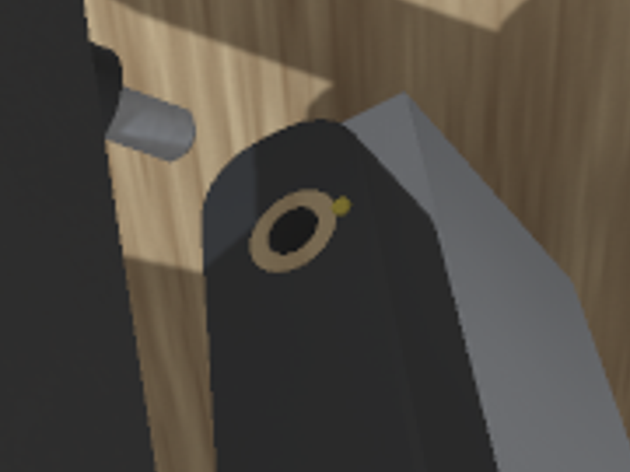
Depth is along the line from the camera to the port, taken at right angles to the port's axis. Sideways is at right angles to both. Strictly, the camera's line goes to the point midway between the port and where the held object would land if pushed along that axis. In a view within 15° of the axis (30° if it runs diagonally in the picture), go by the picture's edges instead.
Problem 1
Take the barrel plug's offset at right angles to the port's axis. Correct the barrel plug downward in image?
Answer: No

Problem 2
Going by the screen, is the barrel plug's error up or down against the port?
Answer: The error is down on the screen.

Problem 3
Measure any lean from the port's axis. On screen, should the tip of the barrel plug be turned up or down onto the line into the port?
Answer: down

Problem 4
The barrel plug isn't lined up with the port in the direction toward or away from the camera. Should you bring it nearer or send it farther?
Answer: Farther
